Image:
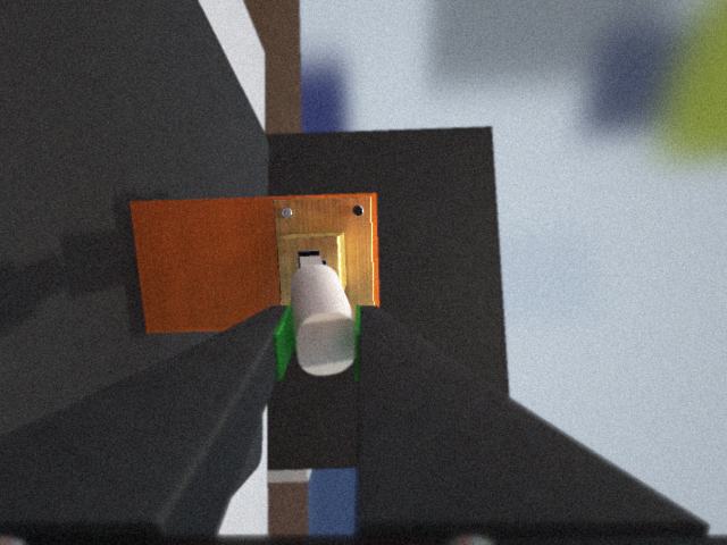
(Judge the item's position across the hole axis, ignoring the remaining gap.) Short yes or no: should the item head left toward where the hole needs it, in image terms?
Yes

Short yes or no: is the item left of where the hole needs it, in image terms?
No

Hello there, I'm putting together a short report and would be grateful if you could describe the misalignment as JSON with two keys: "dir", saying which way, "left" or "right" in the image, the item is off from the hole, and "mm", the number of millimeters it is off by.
{"dir": "right", "mm": 1}

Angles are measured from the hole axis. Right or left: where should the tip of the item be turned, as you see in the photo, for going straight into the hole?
right

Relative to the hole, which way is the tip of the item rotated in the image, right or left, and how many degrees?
Left, 13 degrees

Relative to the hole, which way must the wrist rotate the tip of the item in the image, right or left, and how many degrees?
Right, 13 degrees

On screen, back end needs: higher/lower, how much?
Higher, 13°

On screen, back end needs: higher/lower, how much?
Higher, 13°

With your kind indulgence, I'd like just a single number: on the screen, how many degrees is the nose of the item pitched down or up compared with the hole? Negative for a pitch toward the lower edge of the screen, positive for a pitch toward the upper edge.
+13°

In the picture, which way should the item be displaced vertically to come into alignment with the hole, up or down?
Up

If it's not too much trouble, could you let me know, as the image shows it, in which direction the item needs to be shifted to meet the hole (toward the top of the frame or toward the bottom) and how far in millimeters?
Toward the top of the frame, 1 mm

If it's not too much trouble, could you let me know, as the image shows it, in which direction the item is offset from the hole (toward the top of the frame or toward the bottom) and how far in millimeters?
Toward the bottom of the frame, 1 mm
